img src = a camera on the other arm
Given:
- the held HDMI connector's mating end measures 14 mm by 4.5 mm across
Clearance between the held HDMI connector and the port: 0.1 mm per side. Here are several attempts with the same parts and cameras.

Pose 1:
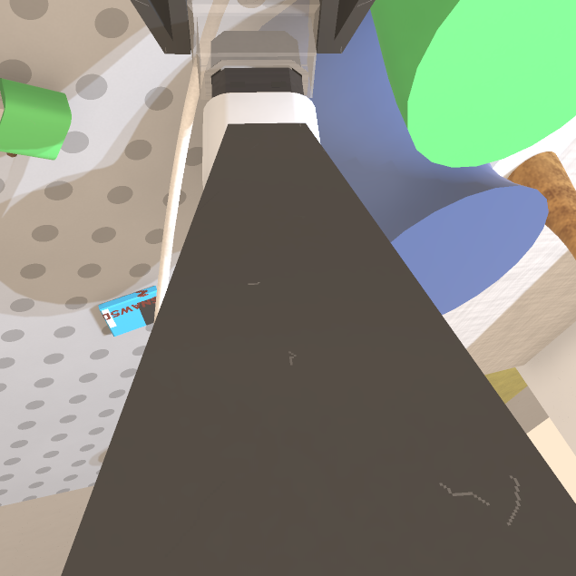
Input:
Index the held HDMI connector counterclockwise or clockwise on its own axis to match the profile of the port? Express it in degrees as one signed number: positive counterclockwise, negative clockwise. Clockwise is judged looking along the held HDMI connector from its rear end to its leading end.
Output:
0
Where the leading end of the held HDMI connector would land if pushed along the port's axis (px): [256, 78]
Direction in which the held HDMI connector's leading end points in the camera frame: [-0.08, -0.81, 0.59]

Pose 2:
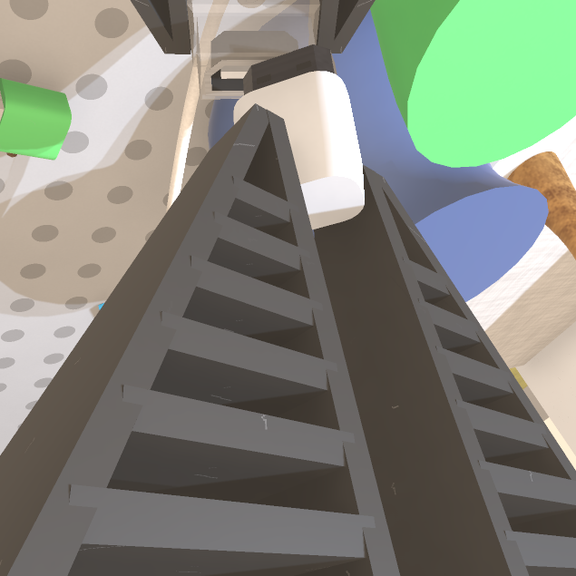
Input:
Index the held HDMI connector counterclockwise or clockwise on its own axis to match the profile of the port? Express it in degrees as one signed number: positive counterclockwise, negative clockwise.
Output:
-22
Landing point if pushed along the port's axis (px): [286, 60]
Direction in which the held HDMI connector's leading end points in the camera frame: [-0.08, -0.82, 0.57]

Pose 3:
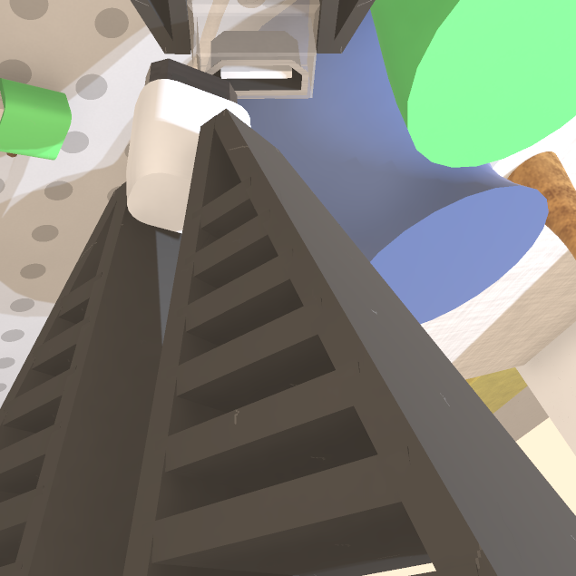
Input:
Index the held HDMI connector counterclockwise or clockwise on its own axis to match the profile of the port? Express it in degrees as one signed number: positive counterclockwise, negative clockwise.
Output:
+25
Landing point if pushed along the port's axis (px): [194, 79]
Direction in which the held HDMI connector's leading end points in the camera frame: [-0.09, -0.76, 0.65]

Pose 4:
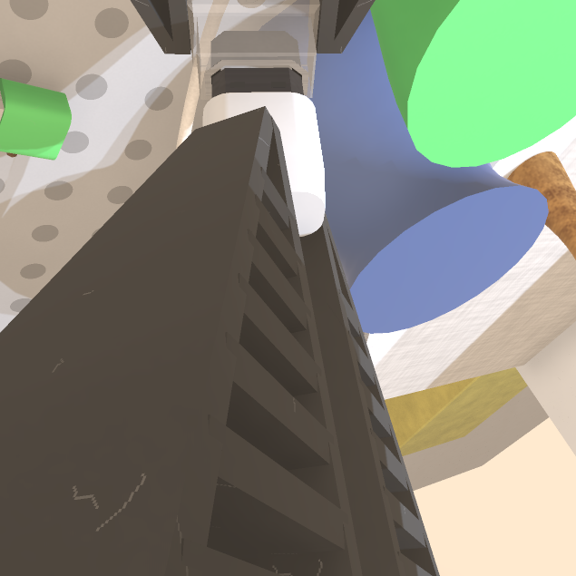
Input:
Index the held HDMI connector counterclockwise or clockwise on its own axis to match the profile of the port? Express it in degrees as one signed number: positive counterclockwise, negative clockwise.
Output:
0
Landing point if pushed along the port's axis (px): [256, 78]
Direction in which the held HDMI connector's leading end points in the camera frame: [-0.08, -0.80, 0.59]

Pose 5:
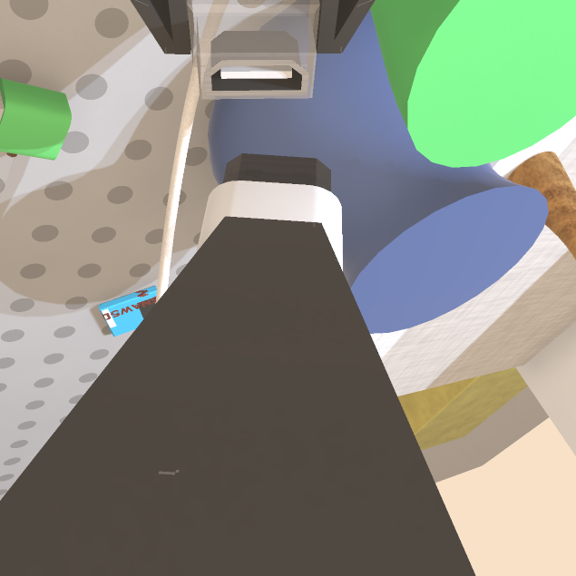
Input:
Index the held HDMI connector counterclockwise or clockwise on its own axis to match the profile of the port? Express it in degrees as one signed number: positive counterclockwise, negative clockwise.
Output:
0
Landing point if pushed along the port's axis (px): [270, 69]
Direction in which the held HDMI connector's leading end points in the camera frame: [0.04, -0.70, 0.71]

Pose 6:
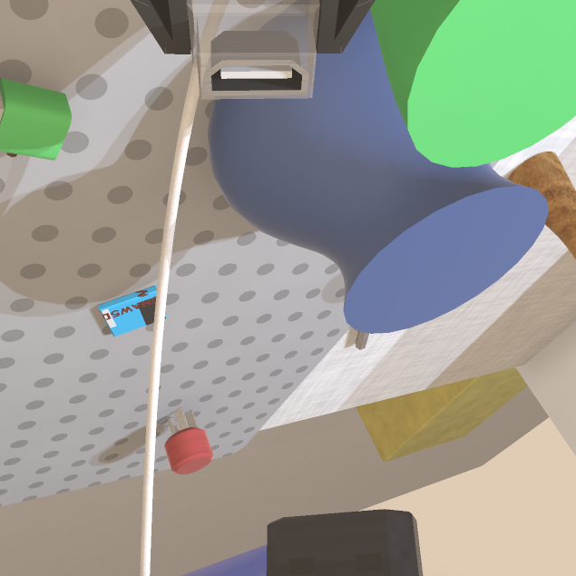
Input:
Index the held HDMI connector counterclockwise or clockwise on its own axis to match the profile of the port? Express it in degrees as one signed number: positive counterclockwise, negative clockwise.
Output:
-21
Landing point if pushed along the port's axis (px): [288, 78]
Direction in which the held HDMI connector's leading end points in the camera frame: [0.00, -0.81, 0.59]

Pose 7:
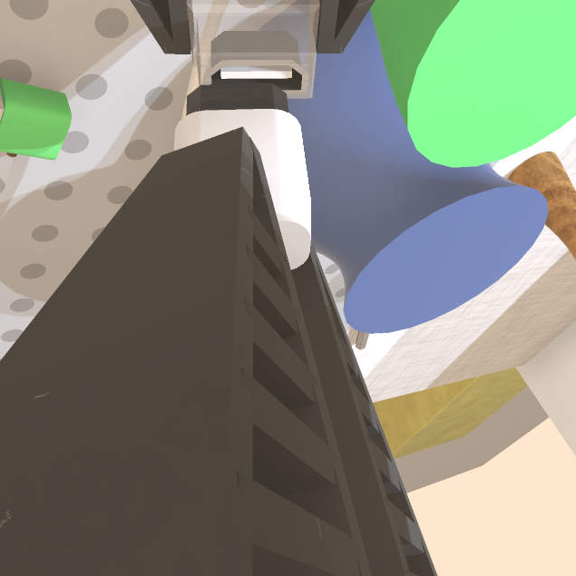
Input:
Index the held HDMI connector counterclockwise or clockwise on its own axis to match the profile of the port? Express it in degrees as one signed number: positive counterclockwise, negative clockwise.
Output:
-1
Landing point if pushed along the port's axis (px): [235, 54]
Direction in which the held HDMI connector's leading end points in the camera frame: [-0.08, -0.77, 0.63]

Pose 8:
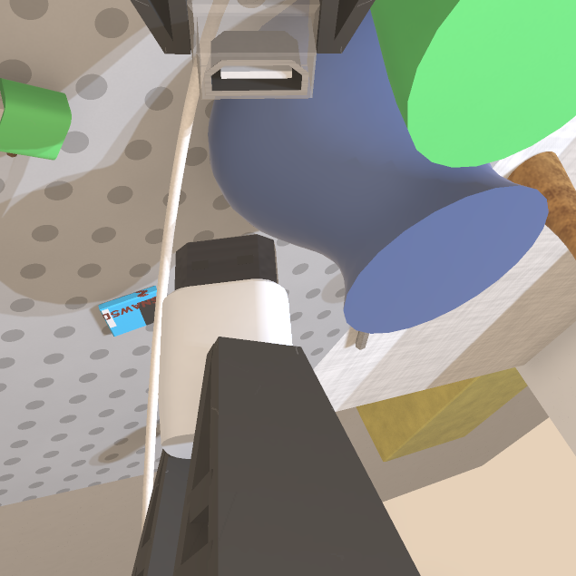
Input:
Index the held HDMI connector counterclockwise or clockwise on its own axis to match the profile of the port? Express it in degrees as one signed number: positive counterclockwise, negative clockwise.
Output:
-8
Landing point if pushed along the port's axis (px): [223, 120]
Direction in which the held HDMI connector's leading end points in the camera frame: [-0.08, -0.82, 0.57]
